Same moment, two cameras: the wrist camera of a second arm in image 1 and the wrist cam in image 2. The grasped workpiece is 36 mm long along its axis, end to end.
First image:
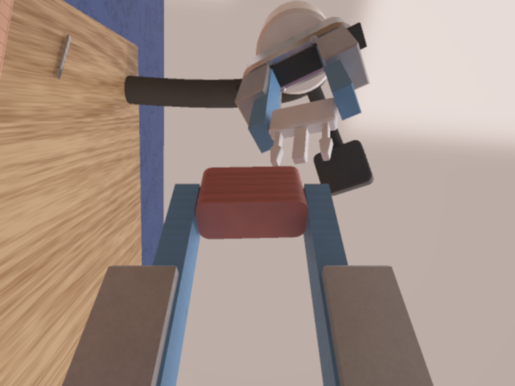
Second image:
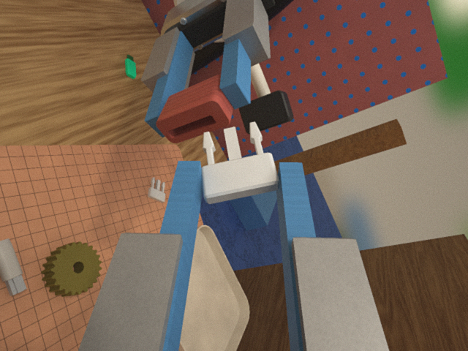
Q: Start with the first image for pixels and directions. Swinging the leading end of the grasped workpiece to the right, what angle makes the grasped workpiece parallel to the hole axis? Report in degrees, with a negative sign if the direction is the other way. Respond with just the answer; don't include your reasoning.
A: 12

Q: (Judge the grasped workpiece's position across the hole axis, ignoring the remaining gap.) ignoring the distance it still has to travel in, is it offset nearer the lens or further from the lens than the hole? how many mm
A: nearer the lens, 0.9 mm

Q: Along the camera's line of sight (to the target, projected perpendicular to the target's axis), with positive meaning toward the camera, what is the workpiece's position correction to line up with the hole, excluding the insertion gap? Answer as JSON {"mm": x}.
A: {"mm": -0.9}

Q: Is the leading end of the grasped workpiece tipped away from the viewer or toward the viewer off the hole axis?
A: Away

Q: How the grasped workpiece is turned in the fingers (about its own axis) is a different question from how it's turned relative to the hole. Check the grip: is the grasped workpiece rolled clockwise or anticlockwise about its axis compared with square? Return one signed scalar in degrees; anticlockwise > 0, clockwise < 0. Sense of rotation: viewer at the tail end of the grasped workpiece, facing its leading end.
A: 7

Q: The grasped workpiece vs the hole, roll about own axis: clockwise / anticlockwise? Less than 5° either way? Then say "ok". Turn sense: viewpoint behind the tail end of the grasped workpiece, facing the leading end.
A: Clockwise
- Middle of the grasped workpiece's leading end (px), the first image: (299, 160)
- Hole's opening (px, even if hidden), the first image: (246, 180)
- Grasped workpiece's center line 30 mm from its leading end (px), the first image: (303, 116)
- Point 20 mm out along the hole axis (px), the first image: (246, 155)
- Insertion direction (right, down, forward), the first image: [0.03, 0.61, -0.79]
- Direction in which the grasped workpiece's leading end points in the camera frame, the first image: [-0.14, 0.79, -0.59]
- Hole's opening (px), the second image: (190, 127)
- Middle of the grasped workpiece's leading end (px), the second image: (229, 130)
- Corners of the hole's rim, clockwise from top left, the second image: (166, 131), (211, 114), (216, 123), (172, 138)
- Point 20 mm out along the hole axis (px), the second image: (181, 153)
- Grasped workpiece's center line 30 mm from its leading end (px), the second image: (240, 182)
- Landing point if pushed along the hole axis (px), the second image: (232, 119)
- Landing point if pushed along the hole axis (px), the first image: (302, 171)
